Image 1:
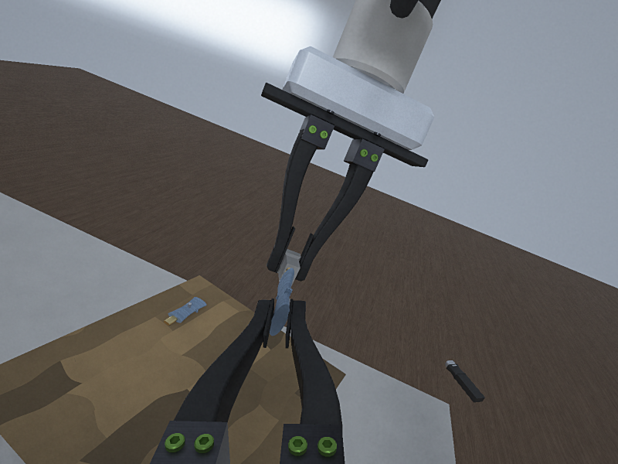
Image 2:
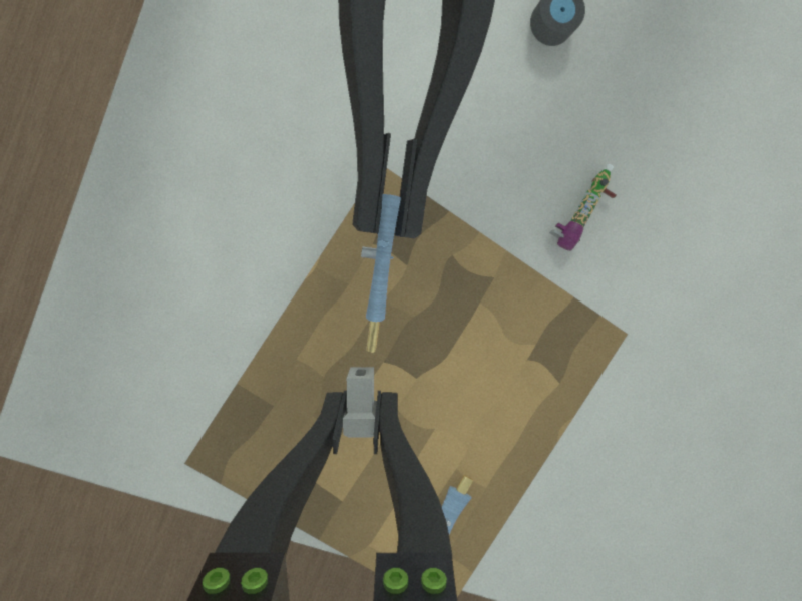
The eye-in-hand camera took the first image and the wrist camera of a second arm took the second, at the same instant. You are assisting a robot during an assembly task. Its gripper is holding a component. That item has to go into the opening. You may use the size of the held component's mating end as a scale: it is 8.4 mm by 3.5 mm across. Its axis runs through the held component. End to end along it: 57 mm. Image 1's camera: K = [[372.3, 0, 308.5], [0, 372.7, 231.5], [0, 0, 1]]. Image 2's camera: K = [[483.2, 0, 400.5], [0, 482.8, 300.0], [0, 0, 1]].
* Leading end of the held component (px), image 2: (371, 349)

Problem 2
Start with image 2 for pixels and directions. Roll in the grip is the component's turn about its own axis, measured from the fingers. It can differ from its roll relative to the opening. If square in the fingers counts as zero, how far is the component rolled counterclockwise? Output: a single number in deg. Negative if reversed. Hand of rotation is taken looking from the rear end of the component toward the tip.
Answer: -24.2
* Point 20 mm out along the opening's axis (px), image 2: (360, 322)
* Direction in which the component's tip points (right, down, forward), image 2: [-0.13, 0.98, 0.14]
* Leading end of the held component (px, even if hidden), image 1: (287, 272)
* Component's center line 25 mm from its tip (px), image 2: (379, 284)
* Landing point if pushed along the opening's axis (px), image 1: (286, 265)
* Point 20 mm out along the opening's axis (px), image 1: (291, 289)
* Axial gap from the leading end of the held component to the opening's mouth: 11 mm
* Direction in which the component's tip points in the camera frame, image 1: [0.02, -0.31, 0.95]

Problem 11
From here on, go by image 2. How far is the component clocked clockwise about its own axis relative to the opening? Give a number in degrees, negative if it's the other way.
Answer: 1.0

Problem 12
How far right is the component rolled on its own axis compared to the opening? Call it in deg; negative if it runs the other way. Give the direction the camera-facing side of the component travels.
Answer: -1.0
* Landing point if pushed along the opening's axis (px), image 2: (371, 376)
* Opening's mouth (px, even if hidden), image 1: (289, 274)

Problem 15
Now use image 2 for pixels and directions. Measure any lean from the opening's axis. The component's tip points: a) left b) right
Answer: a

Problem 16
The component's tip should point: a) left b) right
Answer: b

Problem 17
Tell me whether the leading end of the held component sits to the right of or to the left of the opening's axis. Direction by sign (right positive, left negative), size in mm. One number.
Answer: 4

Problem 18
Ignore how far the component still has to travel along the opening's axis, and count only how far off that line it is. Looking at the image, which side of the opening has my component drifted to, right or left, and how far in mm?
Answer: Right, 4 mm
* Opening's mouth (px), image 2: (360, 372)

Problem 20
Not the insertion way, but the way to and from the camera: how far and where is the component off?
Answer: 6 mm too close to the camera
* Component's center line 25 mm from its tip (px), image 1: (284, 290)

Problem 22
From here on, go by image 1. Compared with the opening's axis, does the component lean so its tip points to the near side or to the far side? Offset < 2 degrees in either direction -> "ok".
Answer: Far side
